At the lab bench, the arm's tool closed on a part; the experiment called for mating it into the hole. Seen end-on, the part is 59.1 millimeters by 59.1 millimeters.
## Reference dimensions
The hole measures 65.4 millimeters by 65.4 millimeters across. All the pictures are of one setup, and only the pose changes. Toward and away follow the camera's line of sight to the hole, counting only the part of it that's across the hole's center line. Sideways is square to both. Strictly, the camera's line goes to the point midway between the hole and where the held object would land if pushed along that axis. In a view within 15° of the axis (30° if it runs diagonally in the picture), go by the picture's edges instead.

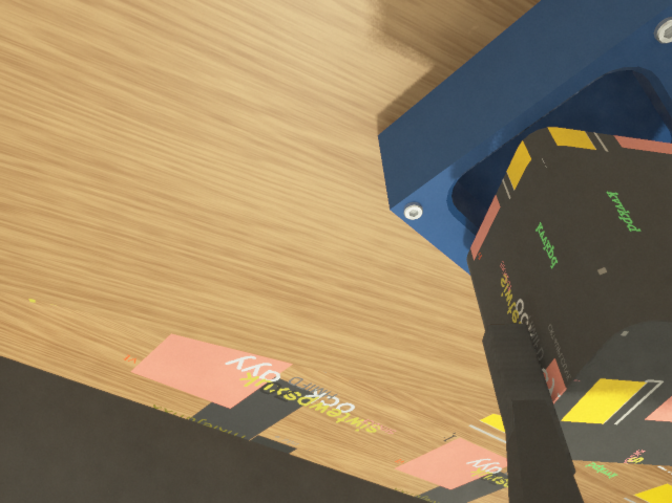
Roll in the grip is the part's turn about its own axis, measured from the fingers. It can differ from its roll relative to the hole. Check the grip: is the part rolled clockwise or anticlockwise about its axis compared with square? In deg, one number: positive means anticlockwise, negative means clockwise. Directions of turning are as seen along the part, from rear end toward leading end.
-10
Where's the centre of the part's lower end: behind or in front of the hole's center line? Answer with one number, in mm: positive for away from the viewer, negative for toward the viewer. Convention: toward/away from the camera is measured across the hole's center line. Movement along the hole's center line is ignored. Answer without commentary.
0.1
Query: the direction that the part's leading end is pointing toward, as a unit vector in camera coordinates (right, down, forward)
[-0.01, -0.70, 0.71]

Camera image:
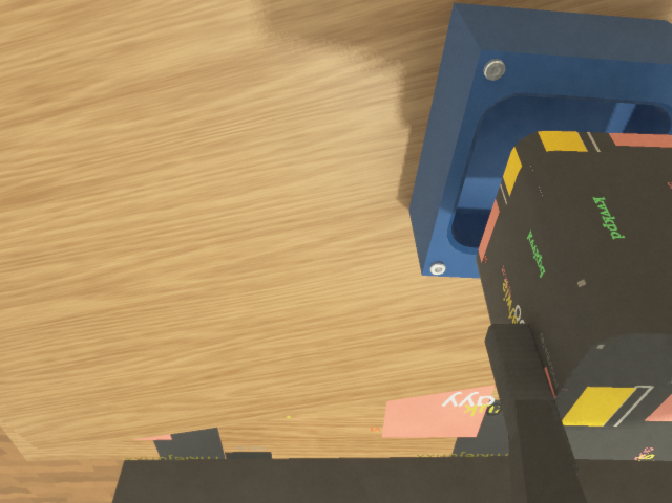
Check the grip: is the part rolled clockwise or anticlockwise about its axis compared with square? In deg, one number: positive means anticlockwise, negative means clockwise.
-3
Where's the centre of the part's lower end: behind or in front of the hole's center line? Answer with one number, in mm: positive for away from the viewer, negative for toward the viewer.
-7.3
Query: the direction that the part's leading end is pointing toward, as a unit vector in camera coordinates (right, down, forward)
[0.01, -0.73, 0.69]
